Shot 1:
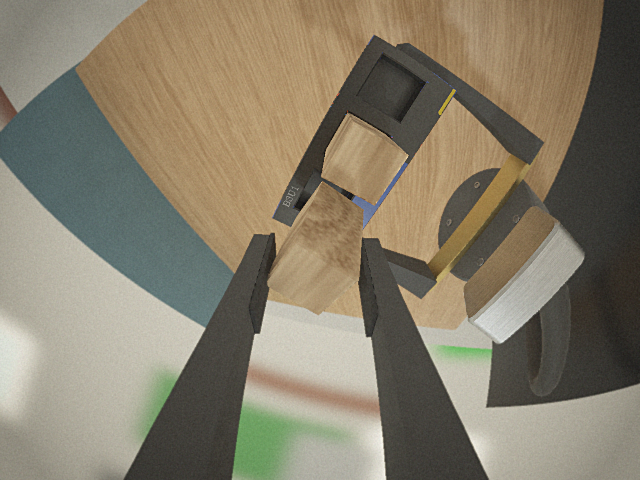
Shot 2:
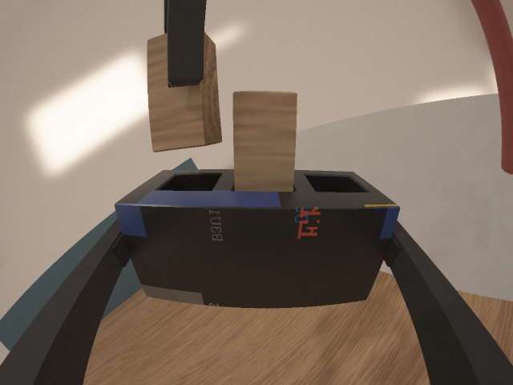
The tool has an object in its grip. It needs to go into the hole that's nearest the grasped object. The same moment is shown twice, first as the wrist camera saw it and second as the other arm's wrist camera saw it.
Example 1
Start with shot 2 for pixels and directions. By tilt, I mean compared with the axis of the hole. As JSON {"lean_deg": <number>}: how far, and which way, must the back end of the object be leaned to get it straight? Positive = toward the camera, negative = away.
{"lean_deg": 6.0}

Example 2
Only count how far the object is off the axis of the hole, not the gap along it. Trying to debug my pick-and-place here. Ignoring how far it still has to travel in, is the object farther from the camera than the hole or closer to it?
Closer

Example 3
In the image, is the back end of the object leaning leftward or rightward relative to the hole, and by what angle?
Leftward, 2.5°

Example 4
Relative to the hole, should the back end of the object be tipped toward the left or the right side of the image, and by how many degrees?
Toward the right side, 2.5 degrees
